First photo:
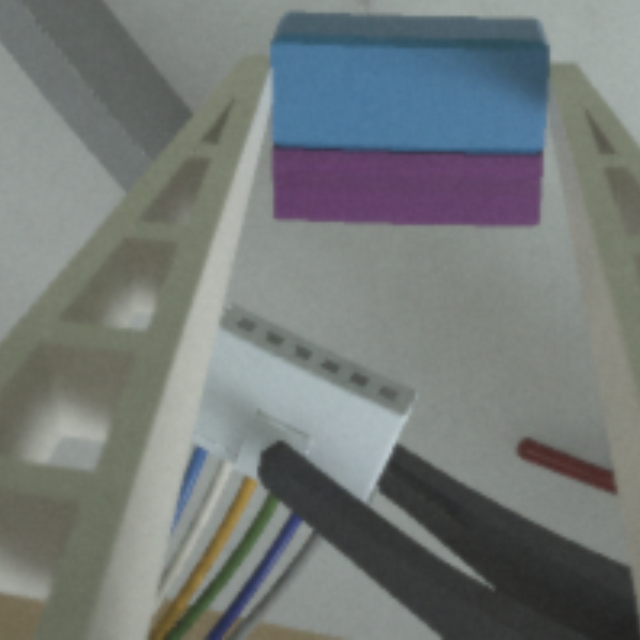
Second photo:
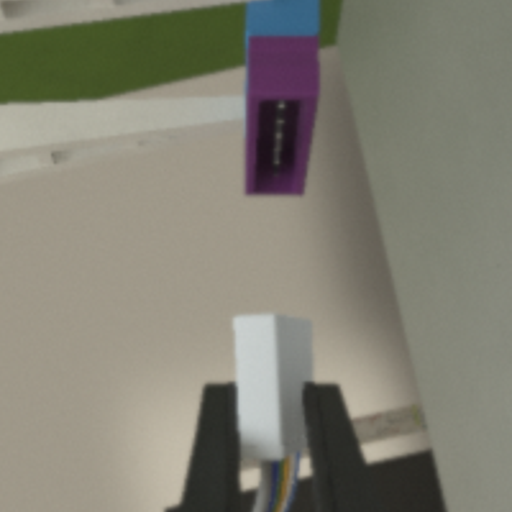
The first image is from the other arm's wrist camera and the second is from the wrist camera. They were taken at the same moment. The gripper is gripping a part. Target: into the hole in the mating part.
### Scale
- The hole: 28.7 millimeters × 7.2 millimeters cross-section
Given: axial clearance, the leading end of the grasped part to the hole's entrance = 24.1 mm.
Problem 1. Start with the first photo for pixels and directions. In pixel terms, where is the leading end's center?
[316, 359]
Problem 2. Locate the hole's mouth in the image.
[406, 206]
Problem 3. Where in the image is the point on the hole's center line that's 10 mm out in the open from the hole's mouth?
[405, 274]
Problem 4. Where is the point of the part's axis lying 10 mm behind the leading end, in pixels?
[295, 410]
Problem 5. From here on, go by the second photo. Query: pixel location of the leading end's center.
[275, 317]
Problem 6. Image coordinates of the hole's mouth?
[278, 150]
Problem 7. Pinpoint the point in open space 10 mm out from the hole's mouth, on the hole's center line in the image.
[278, 208]
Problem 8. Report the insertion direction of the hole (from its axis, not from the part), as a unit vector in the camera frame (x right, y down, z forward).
[0.01, -0.97, 0.26]
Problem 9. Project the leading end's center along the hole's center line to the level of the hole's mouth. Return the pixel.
[275, 184]
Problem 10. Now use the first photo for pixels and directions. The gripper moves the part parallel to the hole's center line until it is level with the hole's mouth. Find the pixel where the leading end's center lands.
[314, 203]
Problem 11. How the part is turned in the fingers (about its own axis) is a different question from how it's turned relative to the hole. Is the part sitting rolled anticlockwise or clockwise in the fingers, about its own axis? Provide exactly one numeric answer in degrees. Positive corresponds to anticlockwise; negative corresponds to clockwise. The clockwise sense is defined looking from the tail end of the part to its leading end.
15.7
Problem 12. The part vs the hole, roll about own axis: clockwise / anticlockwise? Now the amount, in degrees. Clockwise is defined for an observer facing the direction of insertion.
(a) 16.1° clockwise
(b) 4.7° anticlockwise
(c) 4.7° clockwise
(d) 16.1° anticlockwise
d
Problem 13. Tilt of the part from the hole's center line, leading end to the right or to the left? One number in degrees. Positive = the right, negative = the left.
17.4
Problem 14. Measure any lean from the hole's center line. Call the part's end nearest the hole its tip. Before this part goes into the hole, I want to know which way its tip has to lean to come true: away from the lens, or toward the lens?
Away from the lens
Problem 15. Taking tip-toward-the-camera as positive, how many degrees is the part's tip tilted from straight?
4.0 degrees
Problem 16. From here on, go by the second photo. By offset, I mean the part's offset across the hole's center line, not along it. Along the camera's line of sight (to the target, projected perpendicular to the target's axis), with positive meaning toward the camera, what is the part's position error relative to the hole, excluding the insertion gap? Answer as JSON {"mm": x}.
{"mm": -11.4}
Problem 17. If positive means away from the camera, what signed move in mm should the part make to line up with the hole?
-11.4 mm
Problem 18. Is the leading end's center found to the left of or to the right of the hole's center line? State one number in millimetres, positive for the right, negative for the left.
-0.6
